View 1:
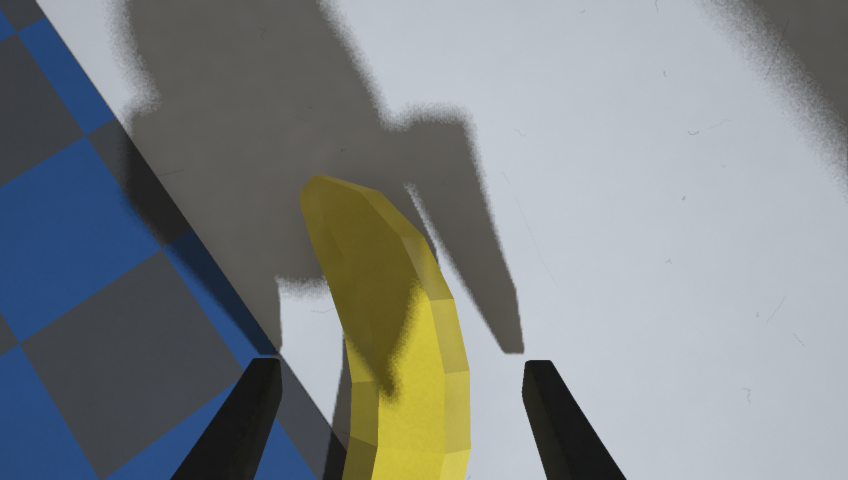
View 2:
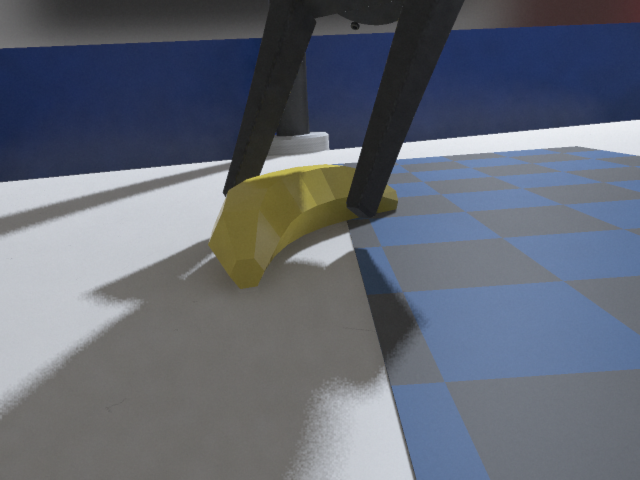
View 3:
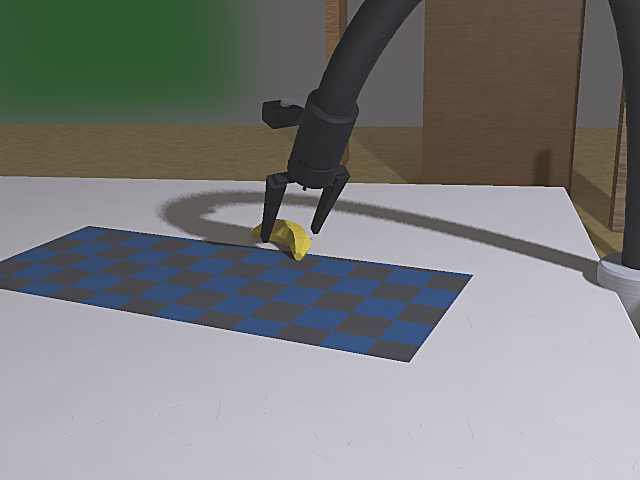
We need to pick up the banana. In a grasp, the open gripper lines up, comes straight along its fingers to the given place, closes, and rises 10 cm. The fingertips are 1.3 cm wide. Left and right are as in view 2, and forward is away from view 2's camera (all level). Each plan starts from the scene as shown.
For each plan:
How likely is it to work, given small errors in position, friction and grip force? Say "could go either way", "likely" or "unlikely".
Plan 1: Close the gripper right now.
likely
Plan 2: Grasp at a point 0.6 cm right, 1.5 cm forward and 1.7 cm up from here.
could go either way
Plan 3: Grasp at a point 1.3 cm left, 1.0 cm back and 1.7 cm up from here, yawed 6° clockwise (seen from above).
unlikely
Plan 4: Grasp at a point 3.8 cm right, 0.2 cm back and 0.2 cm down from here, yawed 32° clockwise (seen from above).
unlikely
